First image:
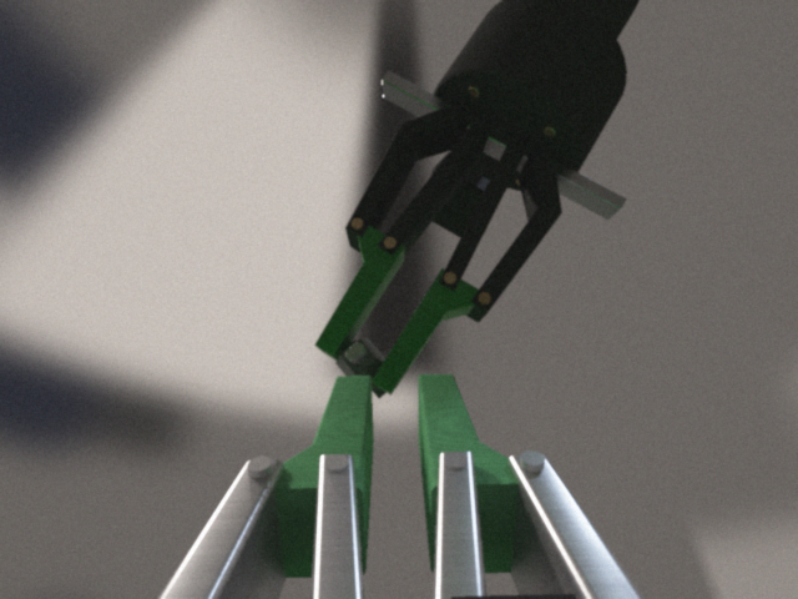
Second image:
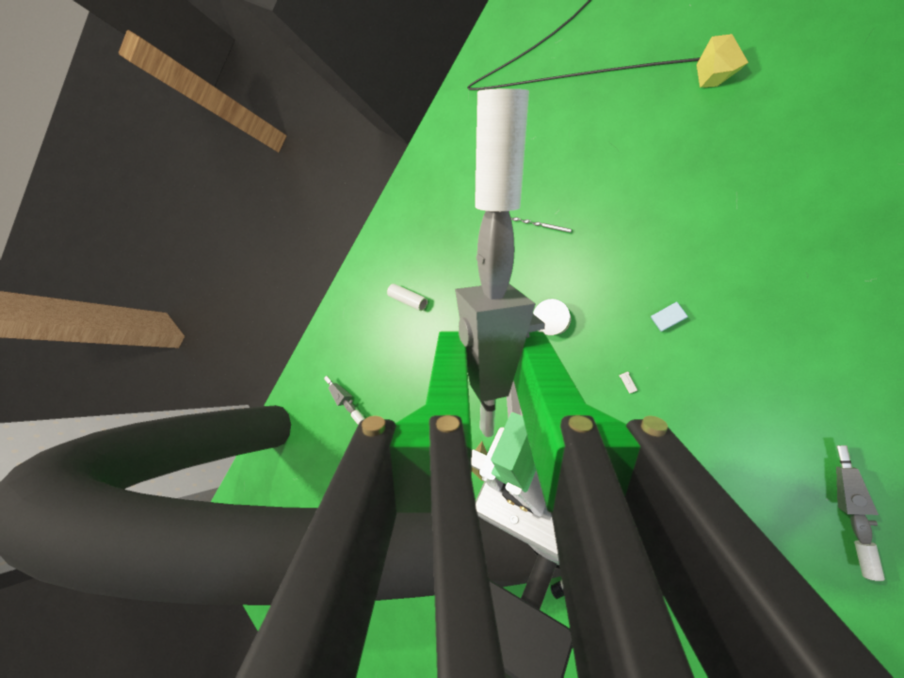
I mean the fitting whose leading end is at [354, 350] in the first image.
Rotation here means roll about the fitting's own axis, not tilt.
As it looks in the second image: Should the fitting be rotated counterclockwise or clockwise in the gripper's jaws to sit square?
Clockwise
